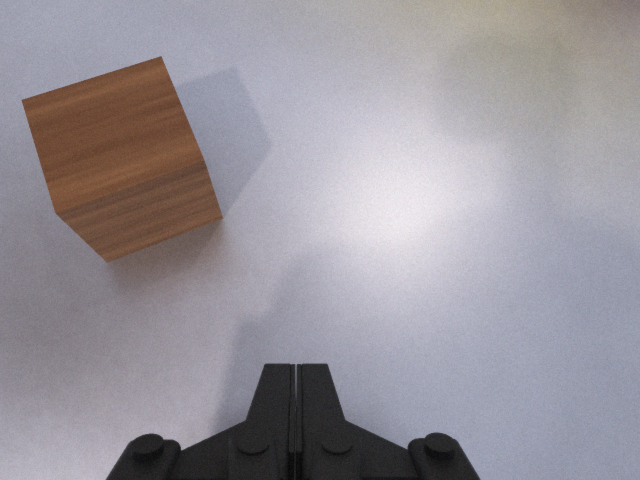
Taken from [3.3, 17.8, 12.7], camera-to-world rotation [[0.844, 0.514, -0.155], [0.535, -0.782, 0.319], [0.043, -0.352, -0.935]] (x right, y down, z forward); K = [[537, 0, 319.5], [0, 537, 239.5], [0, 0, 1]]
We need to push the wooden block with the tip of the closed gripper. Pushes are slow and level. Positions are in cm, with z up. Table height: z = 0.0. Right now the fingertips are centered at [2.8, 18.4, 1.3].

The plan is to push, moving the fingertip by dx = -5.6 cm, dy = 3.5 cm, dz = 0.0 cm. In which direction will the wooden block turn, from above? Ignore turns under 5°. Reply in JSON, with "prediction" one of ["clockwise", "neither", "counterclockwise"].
{"prediction": "counterclockwise"}

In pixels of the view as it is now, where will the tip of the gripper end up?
[181, 142]

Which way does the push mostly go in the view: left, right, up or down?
up

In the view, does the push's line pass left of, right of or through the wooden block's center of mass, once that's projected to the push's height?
Right of it

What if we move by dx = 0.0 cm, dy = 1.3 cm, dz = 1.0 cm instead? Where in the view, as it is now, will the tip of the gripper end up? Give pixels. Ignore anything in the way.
[333, 337]

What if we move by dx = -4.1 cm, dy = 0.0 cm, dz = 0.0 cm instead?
[136, 295]
